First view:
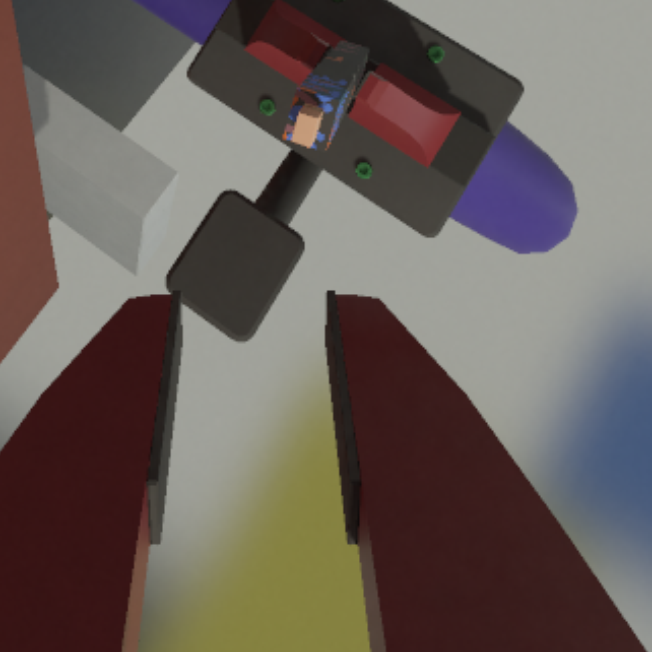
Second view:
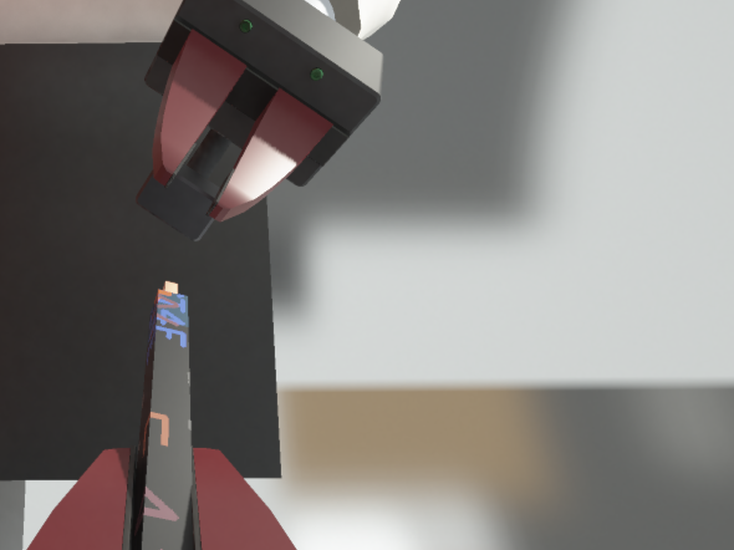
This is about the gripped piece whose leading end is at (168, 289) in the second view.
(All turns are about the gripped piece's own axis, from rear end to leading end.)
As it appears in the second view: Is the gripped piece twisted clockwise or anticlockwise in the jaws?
clockwise
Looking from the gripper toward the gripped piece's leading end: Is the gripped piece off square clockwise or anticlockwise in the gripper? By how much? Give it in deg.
clockwise, 15°
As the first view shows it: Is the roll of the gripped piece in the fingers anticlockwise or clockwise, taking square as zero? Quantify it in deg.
anticlockwise, 15°
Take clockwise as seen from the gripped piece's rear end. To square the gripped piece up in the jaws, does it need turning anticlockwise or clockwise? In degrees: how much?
anticlockwise, 15°
